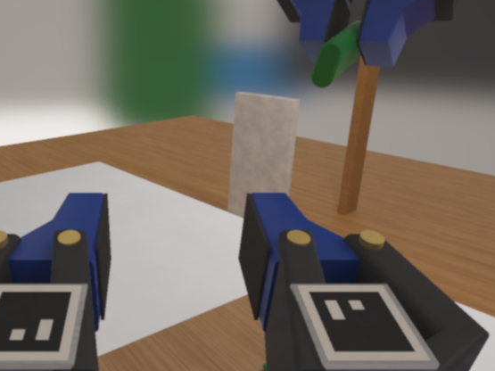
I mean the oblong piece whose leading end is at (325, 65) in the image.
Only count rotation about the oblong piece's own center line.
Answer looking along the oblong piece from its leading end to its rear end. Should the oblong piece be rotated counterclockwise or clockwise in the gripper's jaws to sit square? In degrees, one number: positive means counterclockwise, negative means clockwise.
18
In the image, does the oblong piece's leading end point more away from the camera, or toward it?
toward
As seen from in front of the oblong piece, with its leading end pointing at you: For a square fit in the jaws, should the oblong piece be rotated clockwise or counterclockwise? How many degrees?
counterclockwise, 18 deg
